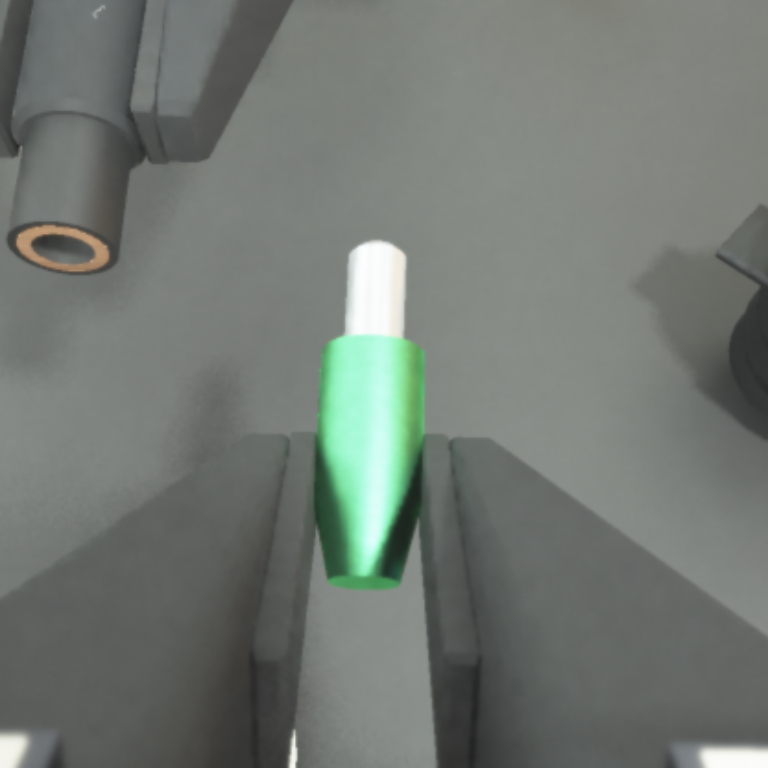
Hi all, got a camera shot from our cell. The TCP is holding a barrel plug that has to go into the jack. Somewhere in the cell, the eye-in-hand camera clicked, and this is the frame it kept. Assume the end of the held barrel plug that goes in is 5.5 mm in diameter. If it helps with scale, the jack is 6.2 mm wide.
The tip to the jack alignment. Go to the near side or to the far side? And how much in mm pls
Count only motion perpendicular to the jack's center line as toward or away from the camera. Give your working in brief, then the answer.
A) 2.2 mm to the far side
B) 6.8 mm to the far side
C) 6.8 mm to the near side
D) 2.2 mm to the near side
Tip at [377, 250], jack at [63, 249]
Gap along the axis ≈ 0.2 mm
Pushed straight in, it lands at [377, 249]
Its miss has a component of 33.9 px to the near side
Scale that way ≈ 4.99 px/mm
Offset = 33.9 / 4.99 = 6.8 mm
Answer: B

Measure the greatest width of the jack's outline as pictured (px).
66 px

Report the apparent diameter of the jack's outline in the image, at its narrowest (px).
29 px

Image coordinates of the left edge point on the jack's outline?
[30, 246]

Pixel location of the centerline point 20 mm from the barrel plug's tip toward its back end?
[369, 447]

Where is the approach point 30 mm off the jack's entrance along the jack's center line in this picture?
[17, 550]

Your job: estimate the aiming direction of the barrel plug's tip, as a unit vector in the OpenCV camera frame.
[0.04, -0.93, 0.37]

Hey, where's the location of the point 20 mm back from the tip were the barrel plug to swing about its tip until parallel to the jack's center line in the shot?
[372, 448]
